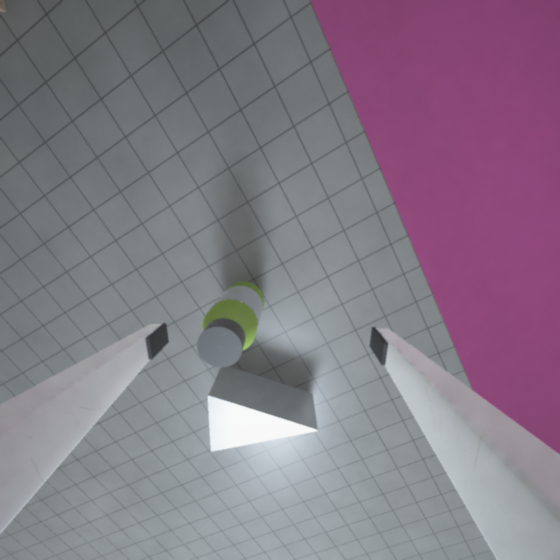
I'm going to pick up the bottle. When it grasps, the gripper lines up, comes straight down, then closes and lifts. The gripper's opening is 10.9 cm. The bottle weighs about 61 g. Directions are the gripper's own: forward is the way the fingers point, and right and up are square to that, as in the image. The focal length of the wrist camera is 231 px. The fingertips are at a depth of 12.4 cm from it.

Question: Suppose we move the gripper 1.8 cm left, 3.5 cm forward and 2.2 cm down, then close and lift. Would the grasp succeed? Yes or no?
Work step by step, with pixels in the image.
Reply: Open fingertips: (171, 336) and (324, 339)
Their height above the table: 6.1 cm
Way in: clear.
The fingers overlap it by 2.2 cm from their tips.
Width at the pads: 3.5 cm
Once gripped, the pads press on it about 25° from head-on.
Weight: about 61 g
Center of mass: (235, 316), 0.5 cm horizontally from the middle of where it's gripped
The pads can hold that.
Answer: Yes
